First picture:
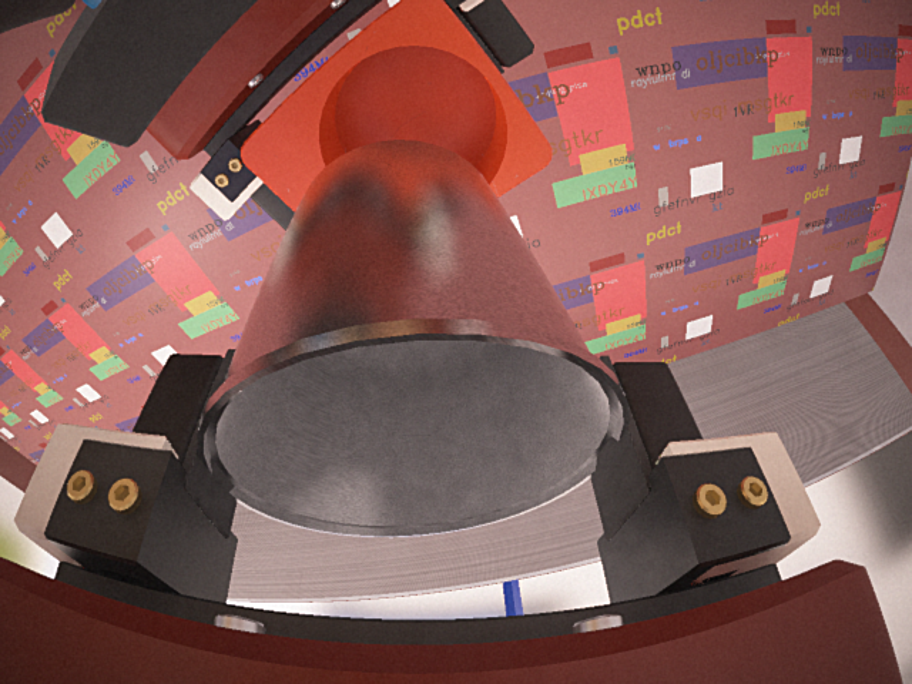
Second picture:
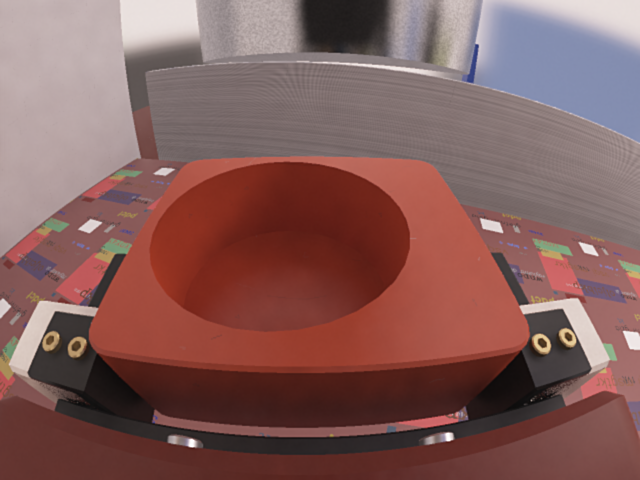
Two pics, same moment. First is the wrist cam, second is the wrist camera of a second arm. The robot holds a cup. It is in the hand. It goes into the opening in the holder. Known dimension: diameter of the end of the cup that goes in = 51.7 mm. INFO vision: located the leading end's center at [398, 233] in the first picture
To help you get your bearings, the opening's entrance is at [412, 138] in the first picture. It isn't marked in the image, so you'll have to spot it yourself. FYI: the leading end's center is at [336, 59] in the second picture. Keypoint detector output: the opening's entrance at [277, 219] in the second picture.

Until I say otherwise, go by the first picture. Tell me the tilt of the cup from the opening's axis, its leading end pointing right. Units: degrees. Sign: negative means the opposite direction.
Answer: -6

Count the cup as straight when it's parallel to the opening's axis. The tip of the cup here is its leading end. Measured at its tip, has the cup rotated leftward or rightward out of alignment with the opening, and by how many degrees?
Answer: Leftward, 6°

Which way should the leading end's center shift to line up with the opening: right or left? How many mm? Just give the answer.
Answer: 0 mm

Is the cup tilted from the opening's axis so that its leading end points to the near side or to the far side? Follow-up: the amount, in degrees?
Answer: near side, 6°

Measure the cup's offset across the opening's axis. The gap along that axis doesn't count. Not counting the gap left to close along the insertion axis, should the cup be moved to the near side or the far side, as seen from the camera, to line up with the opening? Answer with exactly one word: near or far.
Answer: near
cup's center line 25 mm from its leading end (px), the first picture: [402, 302]
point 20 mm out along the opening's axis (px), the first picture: [409, 159]
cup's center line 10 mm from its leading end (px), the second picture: [338, 12]
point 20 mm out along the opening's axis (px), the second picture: [272, 130]
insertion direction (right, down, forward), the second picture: [-0.02, 0.77, 0.64]
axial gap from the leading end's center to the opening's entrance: 32 mm
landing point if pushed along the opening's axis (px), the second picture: [330, 192]
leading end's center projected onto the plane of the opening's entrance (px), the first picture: [404, 186]
